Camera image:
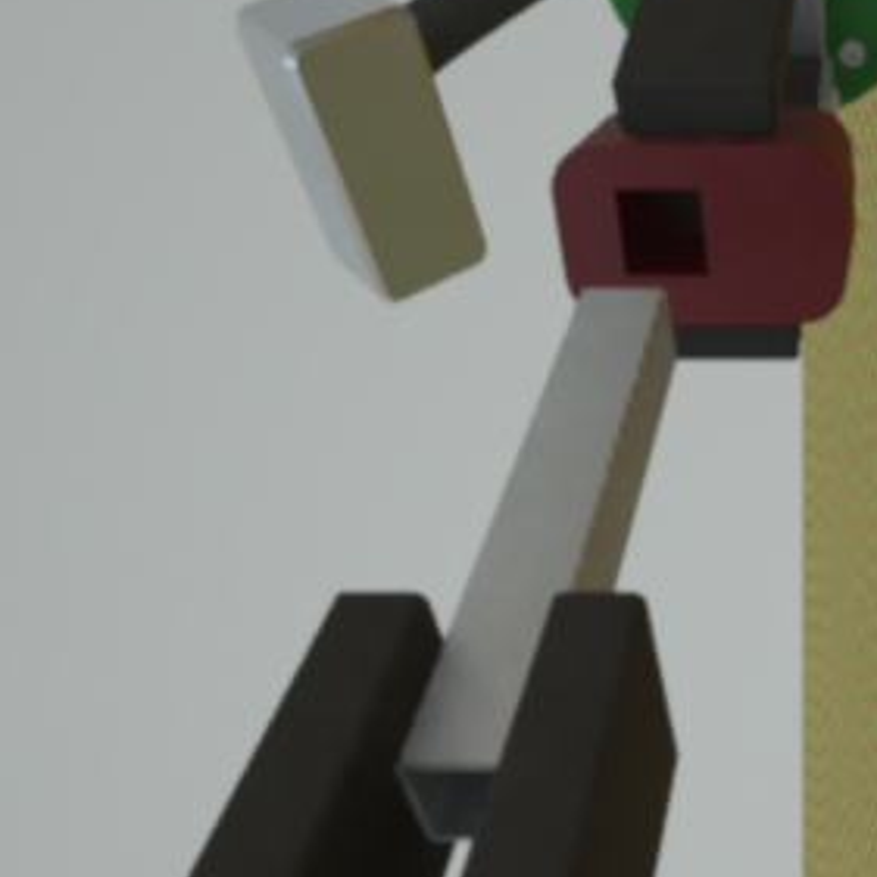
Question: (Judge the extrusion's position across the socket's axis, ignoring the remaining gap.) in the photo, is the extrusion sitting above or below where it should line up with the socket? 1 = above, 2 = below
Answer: 2
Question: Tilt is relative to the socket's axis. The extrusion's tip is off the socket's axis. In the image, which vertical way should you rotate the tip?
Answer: Down
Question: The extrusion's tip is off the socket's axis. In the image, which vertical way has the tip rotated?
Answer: Up
